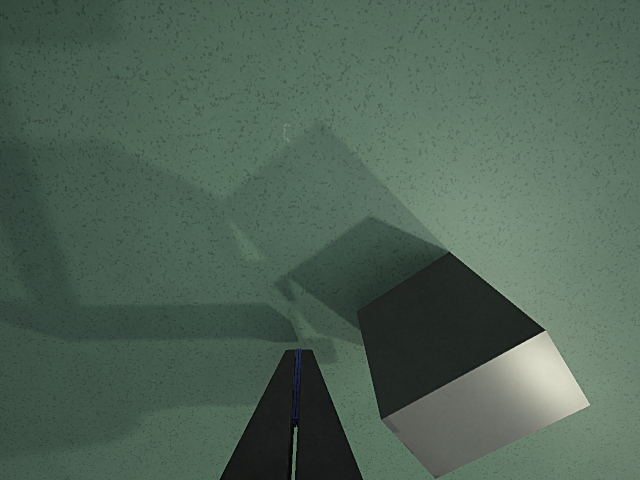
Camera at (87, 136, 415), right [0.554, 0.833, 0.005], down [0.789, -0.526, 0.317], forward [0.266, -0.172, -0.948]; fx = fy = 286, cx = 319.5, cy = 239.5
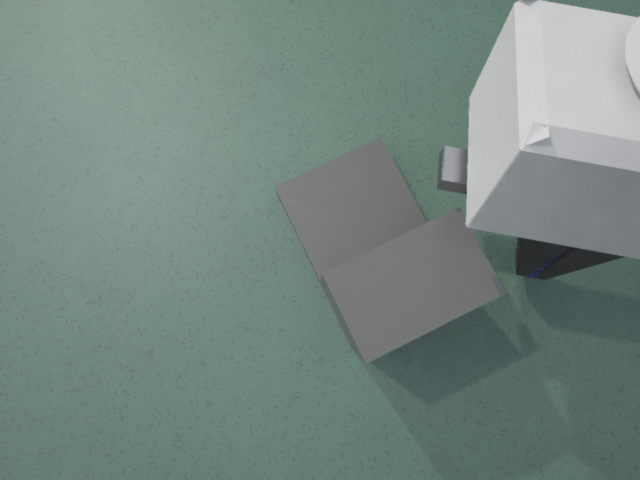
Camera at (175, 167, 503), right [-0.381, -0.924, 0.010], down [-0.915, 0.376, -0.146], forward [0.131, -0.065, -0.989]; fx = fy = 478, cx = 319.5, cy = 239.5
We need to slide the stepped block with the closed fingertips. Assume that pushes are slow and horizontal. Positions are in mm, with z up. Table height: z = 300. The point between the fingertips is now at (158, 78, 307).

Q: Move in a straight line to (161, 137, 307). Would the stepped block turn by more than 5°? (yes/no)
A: yes

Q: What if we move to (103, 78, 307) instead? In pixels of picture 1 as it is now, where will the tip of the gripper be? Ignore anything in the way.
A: (221, 261)

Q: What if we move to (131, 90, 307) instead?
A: (285, 297)
